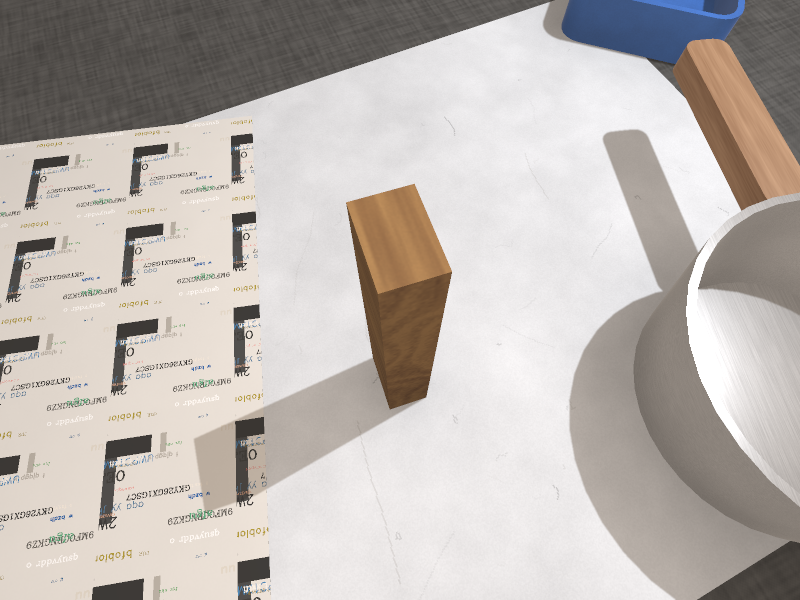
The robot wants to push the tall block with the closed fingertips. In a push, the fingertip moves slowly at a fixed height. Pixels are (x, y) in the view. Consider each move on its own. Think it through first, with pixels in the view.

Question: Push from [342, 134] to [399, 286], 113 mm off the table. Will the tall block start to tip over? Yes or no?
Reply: Center of mass: [398, 329]
The push is 113 mm up, and the edge of the base is 14 mm past the center of mass.
Tipping takes table friction over about 0.1, and most tables have more.
Answer: Yes

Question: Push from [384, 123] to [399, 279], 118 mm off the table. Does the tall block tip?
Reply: Center of mass: [398, 329]
The push is 118 mm up, and the edge of the base is 14 mm past the center of mass.
Tipping takes table friction over about 0.1, and most tables have more.
Answer: Yes.

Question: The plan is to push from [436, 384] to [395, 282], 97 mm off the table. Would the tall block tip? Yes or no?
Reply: Center of mass: [398, 329]
The push is 97 mm up, and the edge of the base is 14 mm past the center of mass.
Tipping takes table friction over about 0.1, and most tables have more.
Answer: Yes

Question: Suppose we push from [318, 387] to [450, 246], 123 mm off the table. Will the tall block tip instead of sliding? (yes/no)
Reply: Center of mass: [398, 329]
The push is 123 mm up, and the edge of the base is 14 mm past the center of mass.
Tipping takes table friction over about 0.1, and most tables have more.
Answer: yes
